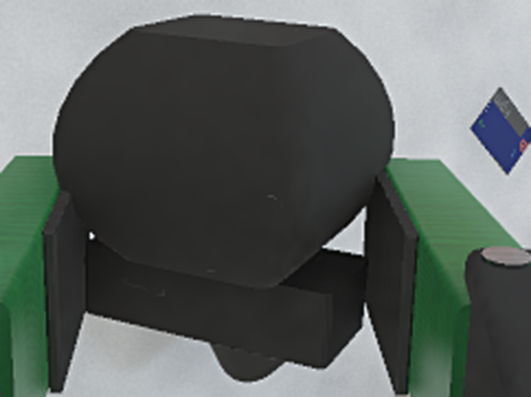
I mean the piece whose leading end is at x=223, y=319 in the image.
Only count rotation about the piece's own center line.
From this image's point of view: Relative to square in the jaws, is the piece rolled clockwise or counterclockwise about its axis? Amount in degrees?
25.5° clockwise

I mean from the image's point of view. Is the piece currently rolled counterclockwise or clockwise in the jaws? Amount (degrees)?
25.5° clockwise

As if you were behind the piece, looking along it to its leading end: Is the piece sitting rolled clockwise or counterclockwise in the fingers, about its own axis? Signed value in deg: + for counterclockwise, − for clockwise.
-25.5

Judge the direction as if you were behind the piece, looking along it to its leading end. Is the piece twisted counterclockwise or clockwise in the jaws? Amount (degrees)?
25.5° clockwise
